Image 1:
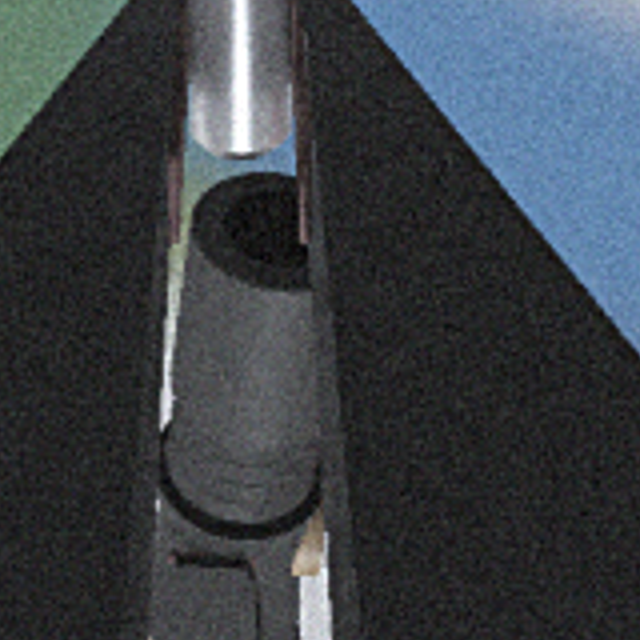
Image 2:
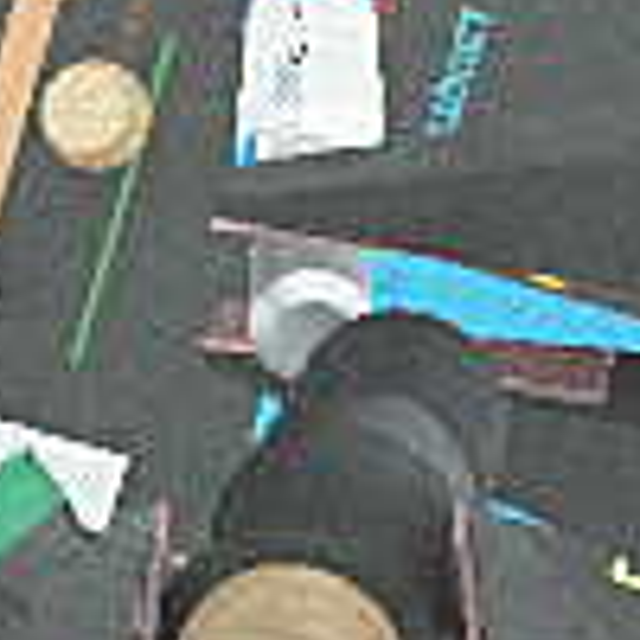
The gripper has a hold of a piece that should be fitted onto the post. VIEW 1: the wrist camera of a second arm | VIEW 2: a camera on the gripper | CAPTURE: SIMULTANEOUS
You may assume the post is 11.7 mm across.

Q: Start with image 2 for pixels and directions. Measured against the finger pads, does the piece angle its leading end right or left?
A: Right
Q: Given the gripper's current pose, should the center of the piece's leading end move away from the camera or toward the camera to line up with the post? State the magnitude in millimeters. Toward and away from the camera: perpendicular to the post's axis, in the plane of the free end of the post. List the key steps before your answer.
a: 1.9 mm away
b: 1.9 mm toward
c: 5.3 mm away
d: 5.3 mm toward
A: Image 2: leading end at (401, 410), post at (311, 337)
Image 1: leading end at (278, 227), post at (240, 145)
Let g be the gap along the axis, d the offset away from image 2's camera, and s the offset to the right in image 2
s ≈ 8.0 mm
In image 2 it looks 6.8 mm out along the axis: 0.42 g + 0.91 d - 0.04 s = 6.8
In image 1 it looks 8.8 mm out along the axis: 0.9 g + 0.06 d + 0.44 s = 8.8
Solving: g = 5.5 mm, d = 5.3 mm
Final answer: d
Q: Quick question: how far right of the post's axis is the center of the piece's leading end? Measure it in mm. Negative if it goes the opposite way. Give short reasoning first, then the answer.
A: Leading end at (401, 410), post at (311, 337)
Gap along the axis ≈ 5.6 mm
Pushed straight on, it lands at (399, 384)
Its miss has a component of 85.6 px right
Scale that way ≈ 10.71 px/mm
Offset = 85.6 / 10.71 = 8.0 mm
Final answer: 8.0
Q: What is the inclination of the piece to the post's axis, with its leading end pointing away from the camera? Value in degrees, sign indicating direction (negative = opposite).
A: 9
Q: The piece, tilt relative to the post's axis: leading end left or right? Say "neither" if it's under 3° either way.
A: Right
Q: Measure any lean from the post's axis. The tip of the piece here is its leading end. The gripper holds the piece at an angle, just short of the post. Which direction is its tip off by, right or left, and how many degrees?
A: Right, 9 degrees
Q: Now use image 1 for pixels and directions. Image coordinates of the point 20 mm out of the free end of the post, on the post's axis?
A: (241, 301)
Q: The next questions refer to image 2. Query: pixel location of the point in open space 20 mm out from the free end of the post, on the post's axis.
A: (311, 436)
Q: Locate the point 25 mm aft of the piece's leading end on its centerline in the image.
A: (361, 506)
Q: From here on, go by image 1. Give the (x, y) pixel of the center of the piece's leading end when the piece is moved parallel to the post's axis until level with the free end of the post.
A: (278, 180)
